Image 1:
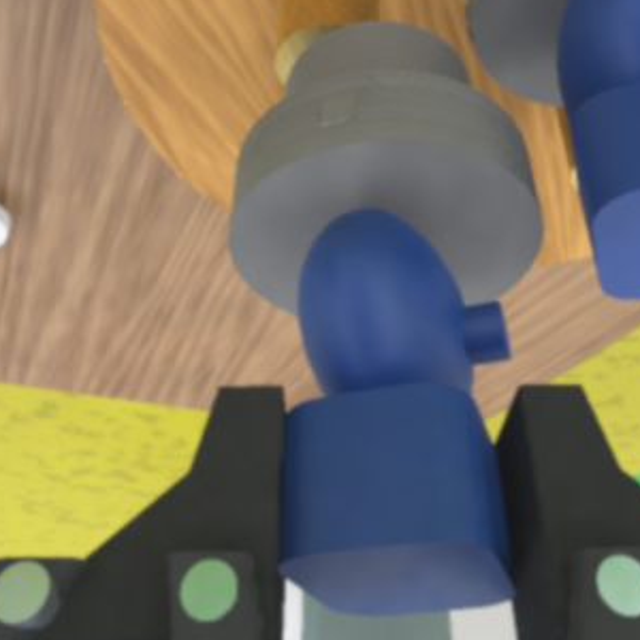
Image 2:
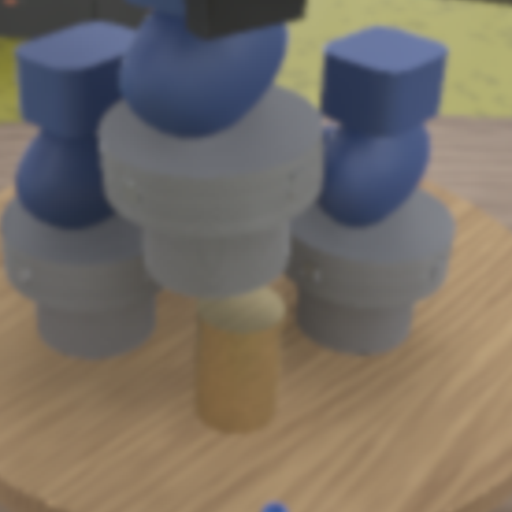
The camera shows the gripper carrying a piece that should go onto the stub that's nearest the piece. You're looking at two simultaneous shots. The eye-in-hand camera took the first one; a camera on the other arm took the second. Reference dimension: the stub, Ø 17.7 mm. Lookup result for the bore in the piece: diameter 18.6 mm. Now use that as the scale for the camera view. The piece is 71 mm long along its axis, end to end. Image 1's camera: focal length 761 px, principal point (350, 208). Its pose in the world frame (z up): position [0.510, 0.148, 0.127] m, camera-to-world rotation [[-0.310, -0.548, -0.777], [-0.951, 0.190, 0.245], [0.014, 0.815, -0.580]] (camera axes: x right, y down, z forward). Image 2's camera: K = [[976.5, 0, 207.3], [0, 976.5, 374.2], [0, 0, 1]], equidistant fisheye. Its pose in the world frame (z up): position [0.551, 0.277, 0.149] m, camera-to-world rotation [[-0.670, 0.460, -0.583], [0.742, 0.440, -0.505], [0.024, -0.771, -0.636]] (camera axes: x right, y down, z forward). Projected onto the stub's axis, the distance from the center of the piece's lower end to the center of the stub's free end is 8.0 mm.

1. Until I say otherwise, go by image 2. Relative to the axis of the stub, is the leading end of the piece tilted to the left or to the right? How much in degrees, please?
Right, 4°

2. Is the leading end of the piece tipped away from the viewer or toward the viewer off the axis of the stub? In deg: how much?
Away, 2°

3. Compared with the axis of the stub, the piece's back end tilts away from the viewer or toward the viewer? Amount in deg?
Toward, 2°

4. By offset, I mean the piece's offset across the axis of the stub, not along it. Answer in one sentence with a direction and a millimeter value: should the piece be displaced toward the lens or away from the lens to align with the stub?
It should be displaced 5.6 mm toward the lens.

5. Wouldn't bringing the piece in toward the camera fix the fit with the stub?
Yes
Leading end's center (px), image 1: (377, 95)
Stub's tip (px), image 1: (329, 66)
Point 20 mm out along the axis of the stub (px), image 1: (328, 161)
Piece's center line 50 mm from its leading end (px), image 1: (393, 390)
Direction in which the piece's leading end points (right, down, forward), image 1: [-0.01, -0.77, 0.64]
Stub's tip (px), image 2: (240, 306)
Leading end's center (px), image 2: (216, 256)
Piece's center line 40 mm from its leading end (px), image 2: (208, 72)
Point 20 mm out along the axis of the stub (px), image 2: (245, 220)
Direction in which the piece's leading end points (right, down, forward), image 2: [0.04, 0.75, 0.66]
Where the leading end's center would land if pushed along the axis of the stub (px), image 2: (215, 289)
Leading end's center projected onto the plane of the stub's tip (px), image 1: (375, 59)
